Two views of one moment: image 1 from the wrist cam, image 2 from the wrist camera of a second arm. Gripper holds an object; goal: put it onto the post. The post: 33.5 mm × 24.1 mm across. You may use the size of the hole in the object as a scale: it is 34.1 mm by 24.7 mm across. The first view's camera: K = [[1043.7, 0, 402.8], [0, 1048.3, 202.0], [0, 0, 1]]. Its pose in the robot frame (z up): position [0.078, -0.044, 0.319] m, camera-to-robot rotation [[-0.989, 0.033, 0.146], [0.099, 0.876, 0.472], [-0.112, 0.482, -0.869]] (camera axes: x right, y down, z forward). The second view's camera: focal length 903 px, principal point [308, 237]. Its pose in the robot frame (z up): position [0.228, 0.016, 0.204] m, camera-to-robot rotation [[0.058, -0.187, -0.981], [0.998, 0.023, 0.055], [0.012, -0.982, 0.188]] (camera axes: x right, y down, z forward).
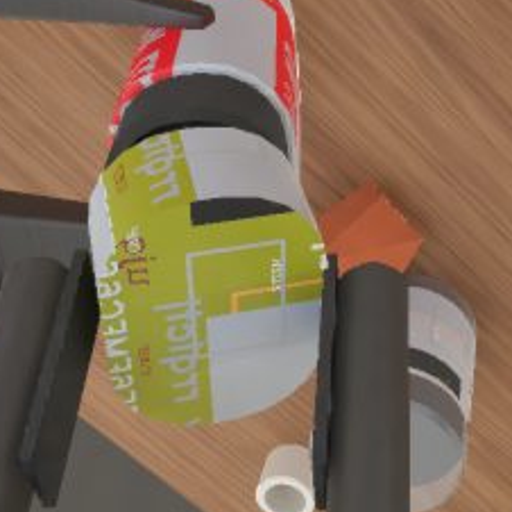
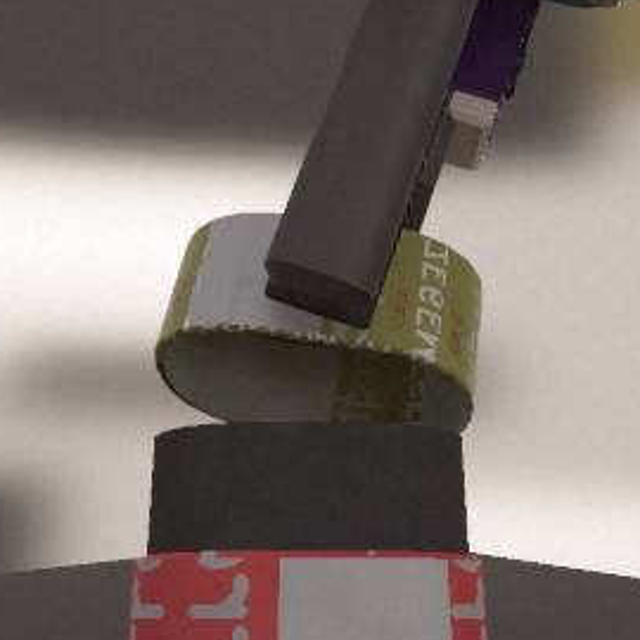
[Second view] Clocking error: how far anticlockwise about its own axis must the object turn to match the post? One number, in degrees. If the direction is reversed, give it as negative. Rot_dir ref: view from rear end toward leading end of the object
4
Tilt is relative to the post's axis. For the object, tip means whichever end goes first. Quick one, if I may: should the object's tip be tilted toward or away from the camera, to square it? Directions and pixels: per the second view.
Away
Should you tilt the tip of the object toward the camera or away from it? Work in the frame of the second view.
away
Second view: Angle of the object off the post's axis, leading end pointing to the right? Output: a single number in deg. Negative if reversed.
-10
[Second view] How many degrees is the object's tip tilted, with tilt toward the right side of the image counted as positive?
-10°
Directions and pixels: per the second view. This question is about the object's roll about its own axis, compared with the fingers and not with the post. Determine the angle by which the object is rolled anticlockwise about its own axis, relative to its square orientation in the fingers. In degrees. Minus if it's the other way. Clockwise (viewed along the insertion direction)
-2
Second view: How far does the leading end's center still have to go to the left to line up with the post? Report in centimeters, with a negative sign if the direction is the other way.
0.03
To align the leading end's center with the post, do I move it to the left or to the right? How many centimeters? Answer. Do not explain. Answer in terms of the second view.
Left, 0.03 cm
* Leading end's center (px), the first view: [199, 243]
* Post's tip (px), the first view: [202, 221]
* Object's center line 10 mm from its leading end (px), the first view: [212, 293]
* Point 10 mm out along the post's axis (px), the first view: [196, 259]
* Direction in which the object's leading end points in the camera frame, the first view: [-0.31, -0.58, 0.75]
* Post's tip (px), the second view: [308, 444]
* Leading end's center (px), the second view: [310, 393]
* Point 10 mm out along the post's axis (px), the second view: [308, 355]
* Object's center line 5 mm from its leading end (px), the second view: [318, 354]
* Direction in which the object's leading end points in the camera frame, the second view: [-0.18, 0.81, -0.57]
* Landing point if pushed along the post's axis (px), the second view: [310, 444]
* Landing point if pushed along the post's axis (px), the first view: [202, 223]
